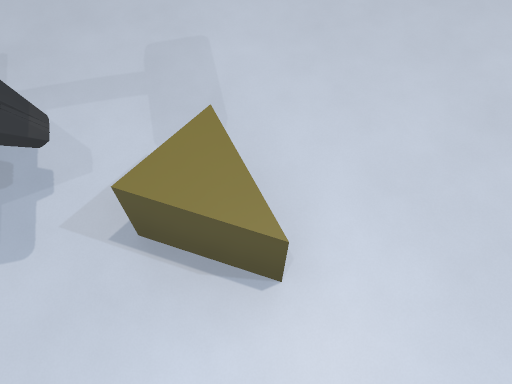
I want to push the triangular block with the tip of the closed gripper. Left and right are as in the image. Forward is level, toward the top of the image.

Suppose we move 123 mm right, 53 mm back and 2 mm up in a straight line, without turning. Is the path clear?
No.
